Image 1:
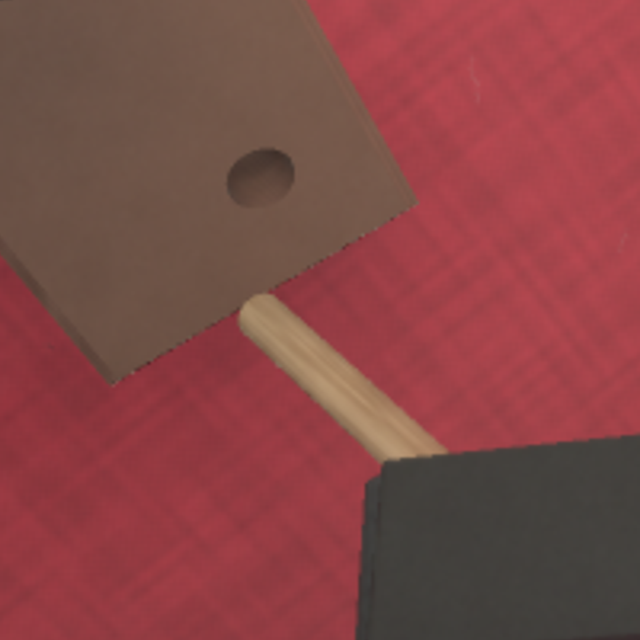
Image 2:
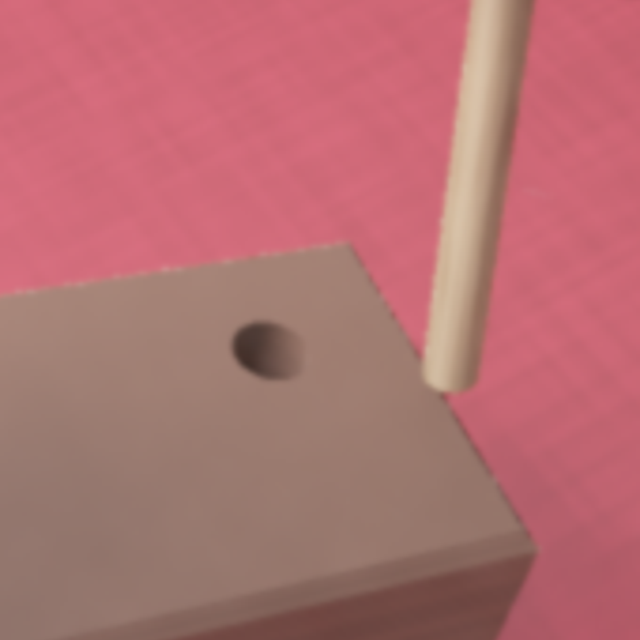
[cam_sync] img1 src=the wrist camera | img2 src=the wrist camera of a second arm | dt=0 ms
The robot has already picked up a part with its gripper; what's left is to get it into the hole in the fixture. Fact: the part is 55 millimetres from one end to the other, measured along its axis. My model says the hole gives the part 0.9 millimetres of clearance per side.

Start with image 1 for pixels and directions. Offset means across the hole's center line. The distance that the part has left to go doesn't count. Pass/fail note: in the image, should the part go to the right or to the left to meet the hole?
To the right

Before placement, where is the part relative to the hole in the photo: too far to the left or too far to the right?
It's too far to the left.

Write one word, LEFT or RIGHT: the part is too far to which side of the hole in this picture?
LEFT

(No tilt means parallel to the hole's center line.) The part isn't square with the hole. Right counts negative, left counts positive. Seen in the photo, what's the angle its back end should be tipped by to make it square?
14°

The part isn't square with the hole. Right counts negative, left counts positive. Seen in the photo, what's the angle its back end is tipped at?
-14°

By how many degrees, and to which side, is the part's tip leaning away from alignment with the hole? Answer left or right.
14 degrees, left

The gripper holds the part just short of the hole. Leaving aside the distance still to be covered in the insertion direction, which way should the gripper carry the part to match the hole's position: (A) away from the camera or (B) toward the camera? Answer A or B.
B

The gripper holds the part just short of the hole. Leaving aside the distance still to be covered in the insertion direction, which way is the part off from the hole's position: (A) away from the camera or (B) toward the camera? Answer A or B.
A

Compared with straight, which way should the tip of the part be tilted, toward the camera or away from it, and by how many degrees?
Toward the camera, 4°
